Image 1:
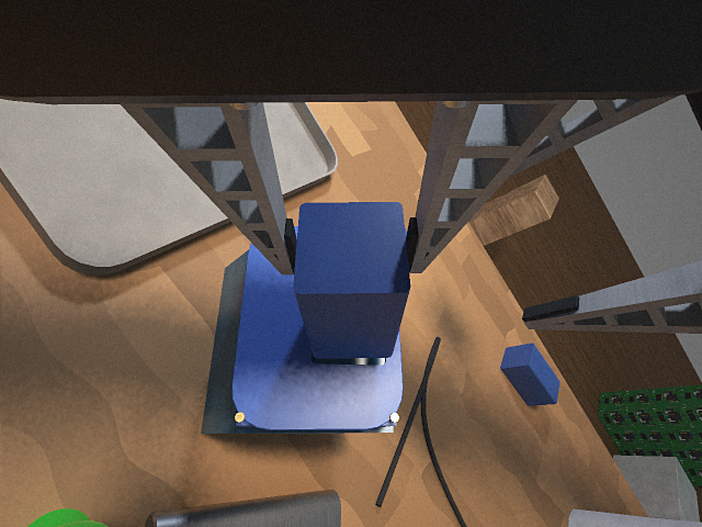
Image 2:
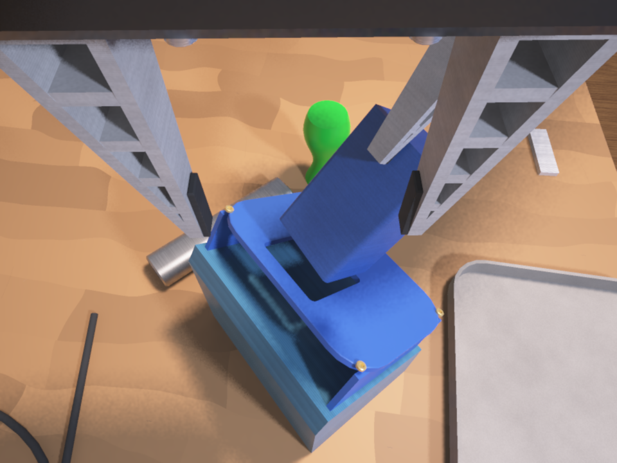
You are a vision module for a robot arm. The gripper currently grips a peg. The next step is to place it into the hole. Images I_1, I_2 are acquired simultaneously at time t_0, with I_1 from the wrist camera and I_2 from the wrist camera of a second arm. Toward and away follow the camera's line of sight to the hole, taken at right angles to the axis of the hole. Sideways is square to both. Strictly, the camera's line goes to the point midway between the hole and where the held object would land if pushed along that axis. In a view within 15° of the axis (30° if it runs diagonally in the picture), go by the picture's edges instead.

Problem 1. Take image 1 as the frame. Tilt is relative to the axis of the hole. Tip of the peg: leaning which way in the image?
Right
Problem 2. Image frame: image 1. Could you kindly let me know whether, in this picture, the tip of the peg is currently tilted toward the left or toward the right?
The tip is tilted toward the right.
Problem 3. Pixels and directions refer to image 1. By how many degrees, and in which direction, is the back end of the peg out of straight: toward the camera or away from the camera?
3.0°, away from the camera
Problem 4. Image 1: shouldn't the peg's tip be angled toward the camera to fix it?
no
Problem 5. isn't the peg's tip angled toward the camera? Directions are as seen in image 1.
yes
